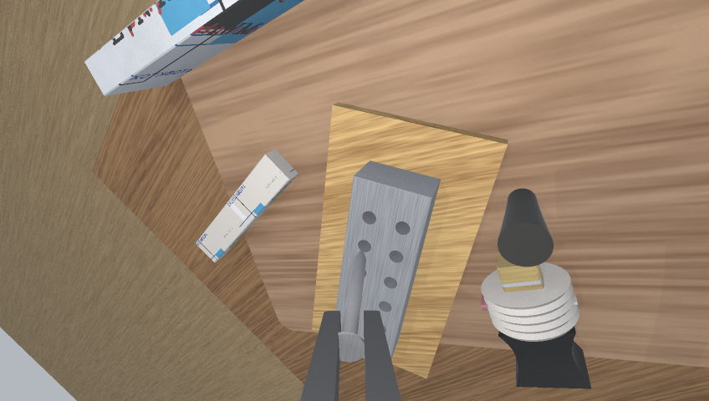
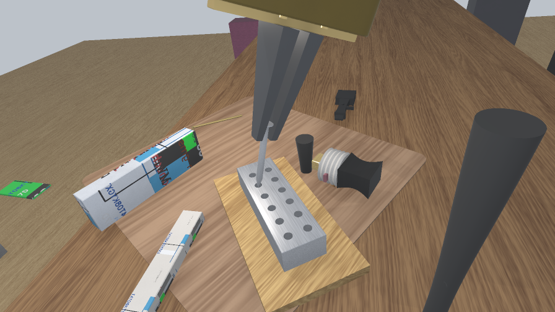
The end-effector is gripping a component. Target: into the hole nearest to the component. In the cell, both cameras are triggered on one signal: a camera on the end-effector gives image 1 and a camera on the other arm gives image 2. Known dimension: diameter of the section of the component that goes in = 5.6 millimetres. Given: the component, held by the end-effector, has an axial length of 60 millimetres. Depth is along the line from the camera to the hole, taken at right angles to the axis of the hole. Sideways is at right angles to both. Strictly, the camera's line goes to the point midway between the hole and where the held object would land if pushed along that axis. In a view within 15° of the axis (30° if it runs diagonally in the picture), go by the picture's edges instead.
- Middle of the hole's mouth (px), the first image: [364, 246]
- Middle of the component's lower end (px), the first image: [361, 249]
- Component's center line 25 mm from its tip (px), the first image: [356, 282]
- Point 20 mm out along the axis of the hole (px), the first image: [348, 270]
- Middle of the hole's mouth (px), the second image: [258, 185]
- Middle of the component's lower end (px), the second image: [258, 186]
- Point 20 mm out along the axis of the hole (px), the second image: [255, 167]
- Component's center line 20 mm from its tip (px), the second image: [260, 166]
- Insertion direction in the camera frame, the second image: [0.10, 0.81, 0.58]
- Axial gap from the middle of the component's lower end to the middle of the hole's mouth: 0.2 mm
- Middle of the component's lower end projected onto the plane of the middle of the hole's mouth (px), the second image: [258, 187]
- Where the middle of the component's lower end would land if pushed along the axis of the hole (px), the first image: [361, 249]

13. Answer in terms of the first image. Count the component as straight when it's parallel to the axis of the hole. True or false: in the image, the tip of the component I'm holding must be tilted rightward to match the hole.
True

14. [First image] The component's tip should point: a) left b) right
b

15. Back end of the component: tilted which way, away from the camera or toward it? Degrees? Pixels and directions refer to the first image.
Toward the camera, 9°

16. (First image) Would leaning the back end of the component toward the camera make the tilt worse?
Yes

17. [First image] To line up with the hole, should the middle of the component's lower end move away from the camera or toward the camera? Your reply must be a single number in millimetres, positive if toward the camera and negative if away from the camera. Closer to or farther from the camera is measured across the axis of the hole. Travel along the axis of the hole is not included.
2.6
